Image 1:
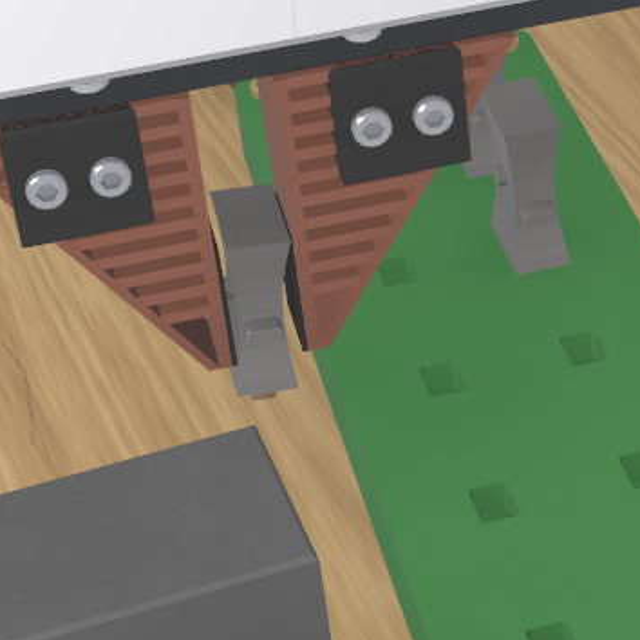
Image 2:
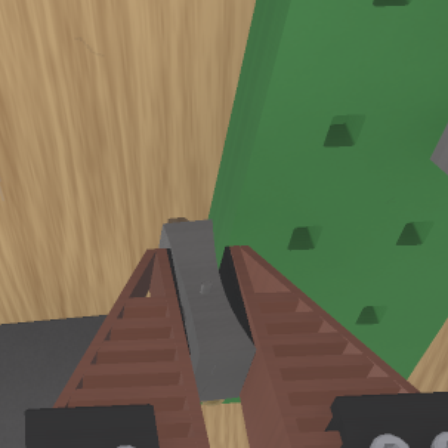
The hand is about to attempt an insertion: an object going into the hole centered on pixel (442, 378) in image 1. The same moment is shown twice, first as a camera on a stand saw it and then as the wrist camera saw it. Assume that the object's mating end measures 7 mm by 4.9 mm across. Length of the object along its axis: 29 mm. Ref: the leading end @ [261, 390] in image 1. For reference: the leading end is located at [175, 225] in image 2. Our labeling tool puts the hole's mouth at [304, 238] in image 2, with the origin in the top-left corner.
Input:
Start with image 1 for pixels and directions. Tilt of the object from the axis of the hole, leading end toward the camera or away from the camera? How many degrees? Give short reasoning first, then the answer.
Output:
Leading end at [261, 390]
20 mm back along its center line: [253, 270]
If it were straight, that would be at [242, 273]
The difference has a component of 1.2 px away from the camera
At about 4.06 px/mm, that's 1.2 / 4.06 = 0.3 mm
Its back end leans asin(0.3 / 20) = 1° that way, so its leading end points toward the camera
So: 1° toward
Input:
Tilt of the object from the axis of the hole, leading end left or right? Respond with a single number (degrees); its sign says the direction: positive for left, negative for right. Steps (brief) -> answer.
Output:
Leading end at [261, 390]
20 mm back along its center line: [253, 270]
If it were straight, that would be at [242, 273]
The difference has a component of 11.2 px right
At about 7.41 px/mm, that's 11.2 / 7.41 = 1.5 mm
Its back end leans asin(1.5 / 20) = 4° that way, so its leading end points left
So: +4
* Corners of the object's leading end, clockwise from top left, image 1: [247, 383], [269, 380], [274, 397], [252, 401]
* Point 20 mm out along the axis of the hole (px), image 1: [429, 260]
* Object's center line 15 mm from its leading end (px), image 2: [196, 298]
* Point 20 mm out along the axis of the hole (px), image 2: [338, 337]
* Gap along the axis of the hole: 0.3 mm
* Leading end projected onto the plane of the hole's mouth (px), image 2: [174, 224]
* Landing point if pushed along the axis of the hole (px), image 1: [261, 392]
